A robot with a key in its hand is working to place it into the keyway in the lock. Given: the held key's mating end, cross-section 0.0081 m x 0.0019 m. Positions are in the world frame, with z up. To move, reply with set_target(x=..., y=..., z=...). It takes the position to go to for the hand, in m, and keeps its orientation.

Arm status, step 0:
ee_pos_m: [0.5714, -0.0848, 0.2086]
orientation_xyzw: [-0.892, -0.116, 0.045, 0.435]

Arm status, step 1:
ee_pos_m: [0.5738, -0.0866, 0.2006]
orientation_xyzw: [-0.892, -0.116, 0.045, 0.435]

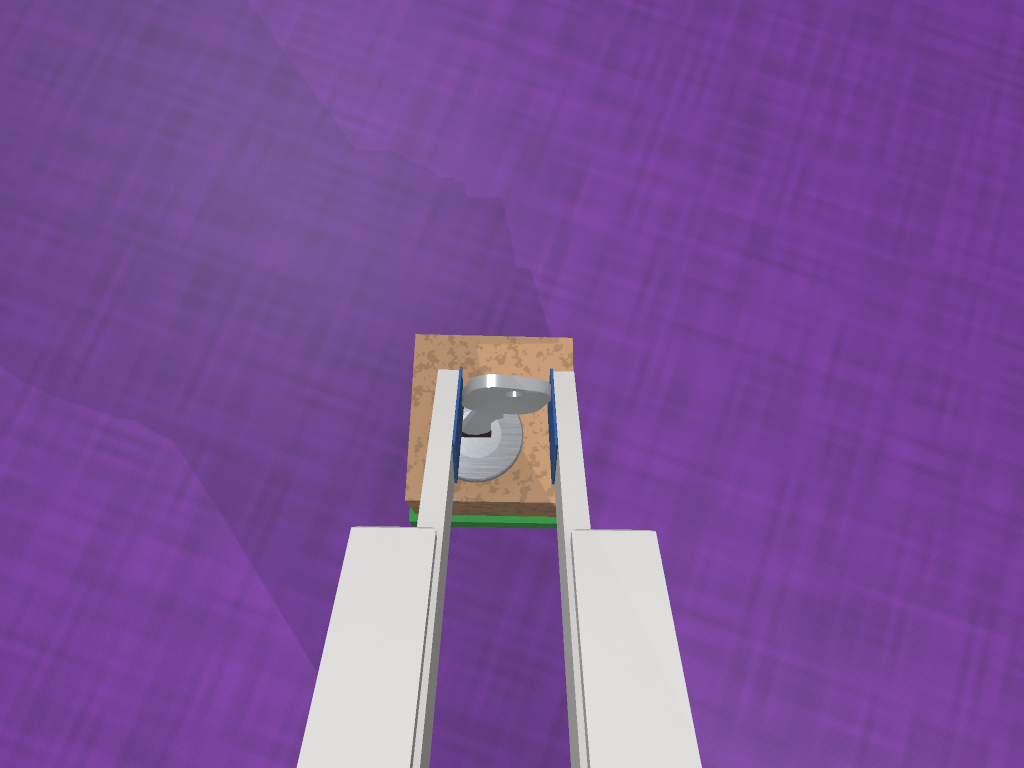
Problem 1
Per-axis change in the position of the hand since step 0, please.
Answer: [0.0024, -0.0018, -0.0080]
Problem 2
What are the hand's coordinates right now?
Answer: [0.5738, -0.0866, 0.2006]
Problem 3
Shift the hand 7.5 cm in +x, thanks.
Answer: set_target(x=0.6488, y=-0.0866, z=0.2006)
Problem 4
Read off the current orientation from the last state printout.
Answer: [-0.892, -0.116, 0.045, 0.435]
